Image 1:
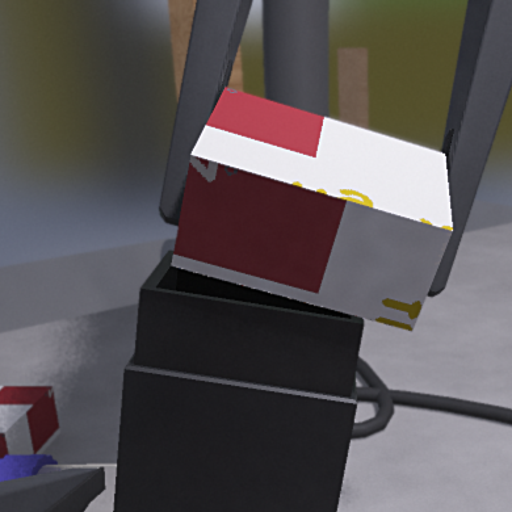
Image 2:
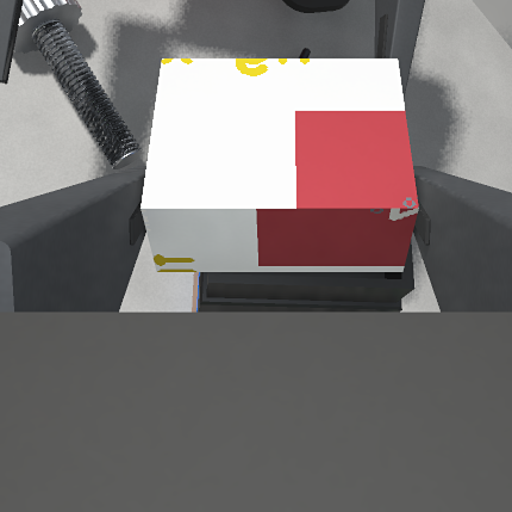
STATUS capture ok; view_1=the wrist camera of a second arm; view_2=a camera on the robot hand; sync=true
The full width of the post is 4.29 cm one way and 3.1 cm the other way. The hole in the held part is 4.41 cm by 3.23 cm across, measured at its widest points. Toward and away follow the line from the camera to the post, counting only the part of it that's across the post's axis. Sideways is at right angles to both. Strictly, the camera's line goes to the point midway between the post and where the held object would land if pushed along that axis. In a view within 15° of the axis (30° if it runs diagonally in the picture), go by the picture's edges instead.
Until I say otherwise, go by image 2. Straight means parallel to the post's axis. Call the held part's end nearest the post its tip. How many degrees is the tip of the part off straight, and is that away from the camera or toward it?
12°, toward the camera

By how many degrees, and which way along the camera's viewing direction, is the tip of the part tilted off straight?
12° toward the camera

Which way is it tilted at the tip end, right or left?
right

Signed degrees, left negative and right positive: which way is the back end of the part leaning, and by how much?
-12°
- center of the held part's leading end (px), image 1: (302, 255)
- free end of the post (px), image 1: (260, 284)
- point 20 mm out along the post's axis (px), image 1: (273, 187)
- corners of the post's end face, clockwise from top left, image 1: (169, 249), (359, 281), (364, 324), (139, 288)
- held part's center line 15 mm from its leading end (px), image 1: (321, 189)
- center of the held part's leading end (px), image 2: (279, 196)
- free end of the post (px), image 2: (312, 212)
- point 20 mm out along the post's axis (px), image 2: (327, 181)
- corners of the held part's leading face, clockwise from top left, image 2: (173, 129), (385, 129), (402, 273), (157, 273)
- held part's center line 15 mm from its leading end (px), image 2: (279, 151)
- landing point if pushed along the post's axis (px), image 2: (275, 207)
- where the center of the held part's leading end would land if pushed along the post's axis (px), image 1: (297, 291)
